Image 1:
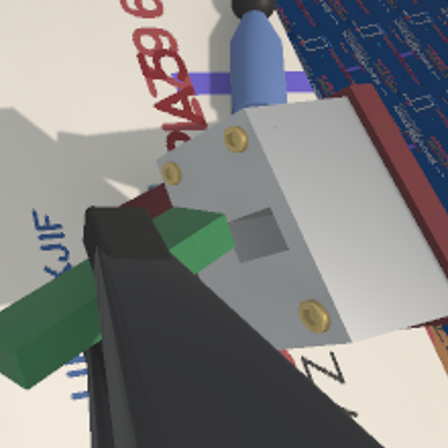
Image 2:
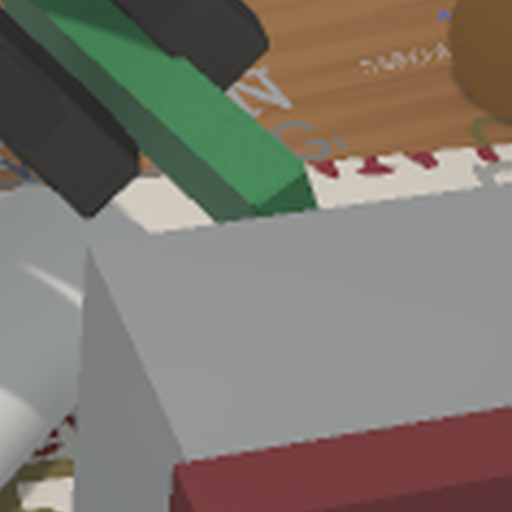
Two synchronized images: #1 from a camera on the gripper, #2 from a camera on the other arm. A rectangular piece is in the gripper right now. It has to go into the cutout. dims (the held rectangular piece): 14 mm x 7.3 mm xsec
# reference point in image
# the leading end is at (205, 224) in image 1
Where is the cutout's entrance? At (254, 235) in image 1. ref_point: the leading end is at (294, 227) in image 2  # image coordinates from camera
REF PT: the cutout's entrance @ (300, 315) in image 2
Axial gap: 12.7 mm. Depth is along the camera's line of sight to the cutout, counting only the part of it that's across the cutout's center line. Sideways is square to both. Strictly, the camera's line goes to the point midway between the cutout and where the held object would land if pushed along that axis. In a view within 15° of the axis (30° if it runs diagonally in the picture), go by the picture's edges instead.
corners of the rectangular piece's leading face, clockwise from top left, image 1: (178, 207), (225, 214), (234, 242), (187, 233)
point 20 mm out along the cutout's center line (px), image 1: (182, 249)
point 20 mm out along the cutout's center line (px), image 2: (233, 200)
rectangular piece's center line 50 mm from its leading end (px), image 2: (50, 4)
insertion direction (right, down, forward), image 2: [0.28, 0.47, -0.83]
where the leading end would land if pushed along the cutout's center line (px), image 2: (339, 301)
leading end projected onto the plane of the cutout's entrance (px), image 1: (249, 216)
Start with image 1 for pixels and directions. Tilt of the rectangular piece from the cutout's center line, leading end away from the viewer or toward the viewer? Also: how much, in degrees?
away, 3 degrees
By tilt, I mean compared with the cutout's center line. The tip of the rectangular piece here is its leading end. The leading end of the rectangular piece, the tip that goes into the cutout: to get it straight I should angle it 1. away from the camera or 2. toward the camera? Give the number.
2
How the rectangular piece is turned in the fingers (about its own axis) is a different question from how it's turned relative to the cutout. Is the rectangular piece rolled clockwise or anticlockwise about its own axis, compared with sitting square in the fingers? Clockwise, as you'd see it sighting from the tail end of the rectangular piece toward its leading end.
anticlockwise
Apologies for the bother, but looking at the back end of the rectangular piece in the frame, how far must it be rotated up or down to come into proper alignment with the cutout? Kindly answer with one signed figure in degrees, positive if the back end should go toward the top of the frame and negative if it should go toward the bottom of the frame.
+16°
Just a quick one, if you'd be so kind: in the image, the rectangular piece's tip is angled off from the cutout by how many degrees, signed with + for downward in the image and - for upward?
-16°
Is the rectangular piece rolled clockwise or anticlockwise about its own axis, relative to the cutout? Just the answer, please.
clockwise
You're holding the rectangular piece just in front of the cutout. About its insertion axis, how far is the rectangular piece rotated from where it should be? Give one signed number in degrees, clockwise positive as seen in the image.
+23°
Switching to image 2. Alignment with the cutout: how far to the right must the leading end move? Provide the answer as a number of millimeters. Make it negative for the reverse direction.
-4.2
